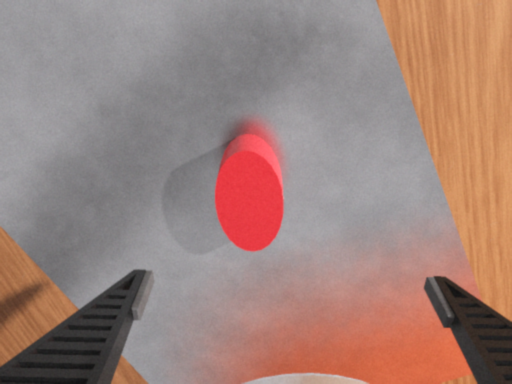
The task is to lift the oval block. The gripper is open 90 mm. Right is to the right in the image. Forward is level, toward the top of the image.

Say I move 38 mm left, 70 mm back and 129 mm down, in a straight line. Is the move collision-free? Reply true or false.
true
